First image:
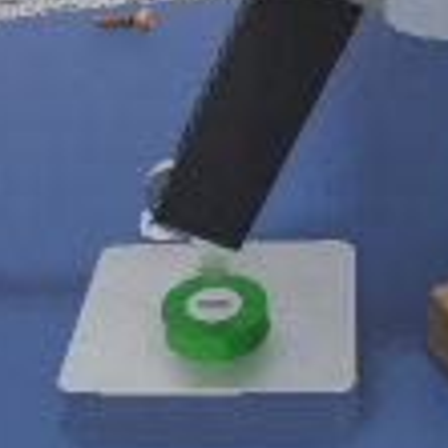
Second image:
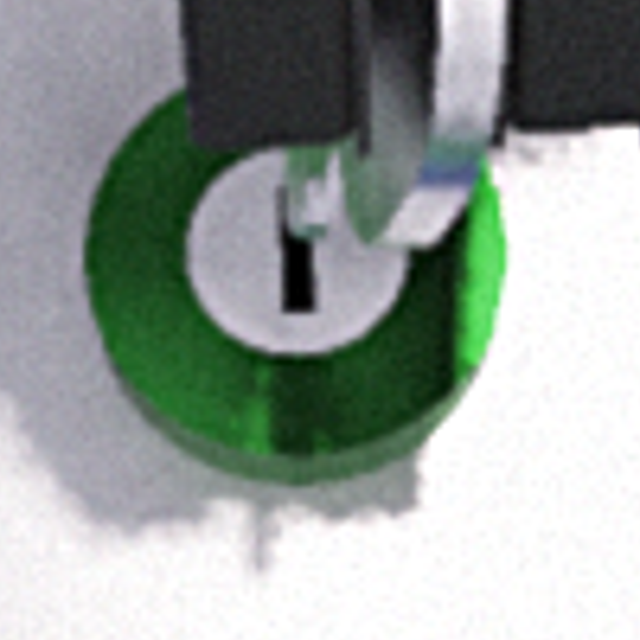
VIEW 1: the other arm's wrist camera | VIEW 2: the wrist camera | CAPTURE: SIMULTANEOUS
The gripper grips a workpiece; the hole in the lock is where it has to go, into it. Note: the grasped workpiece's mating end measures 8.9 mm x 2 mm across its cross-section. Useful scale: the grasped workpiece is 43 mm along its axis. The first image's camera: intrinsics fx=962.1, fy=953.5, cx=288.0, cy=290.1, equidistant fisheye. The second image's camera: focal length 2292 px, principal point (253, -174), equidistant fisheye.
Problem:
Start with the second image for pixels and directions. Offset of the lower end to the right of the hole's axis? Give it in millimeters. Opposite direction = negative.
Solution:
0.3
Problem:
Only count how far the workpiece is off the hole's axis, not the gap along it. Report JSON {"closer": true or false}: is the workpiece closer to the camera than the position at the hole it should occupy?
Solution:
{"closer": false}
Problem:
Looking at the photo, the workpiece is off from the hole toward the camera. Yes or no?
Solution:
No
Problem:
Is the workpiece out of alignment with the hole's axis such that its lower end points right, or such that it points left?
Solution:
left
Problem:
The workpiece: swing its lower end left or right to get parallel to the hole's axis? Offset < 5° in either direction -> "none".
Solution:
right
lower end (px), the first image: (214, 282)
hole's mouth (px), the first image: (214, 304)
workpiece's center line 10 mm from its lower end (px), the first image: (209, 256)
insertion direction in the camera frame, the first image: [0.05, 0.80, 0.60]
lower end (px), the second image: (299, 198)
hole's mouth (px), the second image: (297, 249)
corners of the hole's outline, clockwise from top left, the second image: (277, 187), (311, 185), (317, 312), (282, 314)
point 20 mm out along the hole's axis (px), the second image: (291, 141)
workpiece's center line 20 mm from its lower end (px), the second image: (364, 82)
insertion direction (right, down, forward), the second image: [0.03, 0.49, 0.87]
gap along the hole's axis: 7.8 mm
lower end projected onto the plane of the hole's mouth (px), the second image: (300, 237)
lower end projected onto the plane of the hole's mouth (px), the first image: (217, 304)
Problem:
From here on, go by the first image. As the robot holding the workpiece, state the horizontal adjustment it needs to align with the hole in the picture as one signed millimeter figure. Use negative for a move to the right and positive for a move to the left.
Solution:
+0.8 mm
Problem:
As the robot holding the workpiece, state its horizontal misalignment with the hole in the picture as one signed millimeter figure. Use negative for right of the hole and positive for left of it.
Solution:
-0.8 mm
